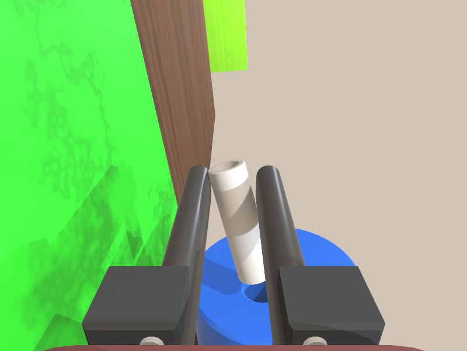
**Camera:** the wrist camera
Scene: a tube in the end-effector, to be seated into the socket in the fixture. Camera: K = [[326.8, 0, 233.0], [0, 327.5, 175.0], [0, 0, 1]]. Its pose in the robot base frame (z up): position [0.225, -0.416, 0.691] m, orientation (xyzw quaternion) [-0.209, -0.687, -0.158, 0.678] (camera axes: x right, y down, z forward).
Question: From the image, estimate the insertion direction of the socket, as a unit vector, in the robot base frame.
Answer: [0.10, 0.99, 0.00]
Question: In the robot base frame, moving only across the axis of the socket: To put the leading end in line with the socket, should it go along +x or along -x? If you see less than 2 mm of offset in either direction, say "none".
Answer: -x
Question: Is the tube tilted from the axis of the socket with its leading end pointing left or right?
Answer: right
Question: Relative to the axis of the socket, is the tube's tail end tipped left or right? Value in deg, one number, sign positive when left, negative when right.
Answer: +11
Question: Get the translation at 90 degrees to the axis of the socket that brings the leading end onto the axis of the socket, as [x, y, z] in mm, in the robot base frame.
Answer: [-6.8, 0.7, 3.6]
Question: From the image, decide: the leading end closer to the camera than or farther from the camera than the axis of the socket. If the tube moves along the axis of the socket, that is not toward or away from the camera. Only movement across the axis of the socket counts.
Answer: closer
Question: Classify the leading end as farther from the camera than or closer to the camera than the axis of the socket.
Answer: closer
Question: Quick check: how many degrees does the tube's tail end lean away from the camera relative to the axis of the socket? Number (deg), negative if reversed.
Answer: +7
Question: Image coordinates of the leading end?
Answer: (255, 273)
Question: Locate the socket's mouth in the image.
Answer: (262, 286)
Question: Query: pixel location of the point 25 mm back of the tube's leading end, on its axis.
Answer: (244, 233)
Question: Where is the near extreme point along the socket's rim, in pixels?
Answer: (263, 301)
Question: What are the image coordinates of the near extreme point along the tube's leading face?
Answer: (255, 284)
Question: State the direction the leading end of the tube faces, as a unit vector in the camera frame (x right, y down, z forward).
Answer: [0.25, 0.92, 0.29]
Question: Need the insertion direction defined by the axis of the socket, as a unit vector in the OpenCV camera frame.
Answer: [0.07, 0.91, 0.41]
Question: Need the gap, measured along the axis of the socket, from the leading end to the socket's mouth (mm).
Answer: 16
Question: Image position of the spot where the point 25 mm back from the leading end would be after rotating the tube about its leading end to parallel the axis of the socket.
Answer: (253, 234)
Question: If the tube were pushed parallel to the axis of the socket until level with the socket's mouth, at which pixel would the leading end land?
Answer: (256, 295)
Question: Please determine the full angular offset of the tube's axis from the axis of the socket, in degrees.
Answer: 12
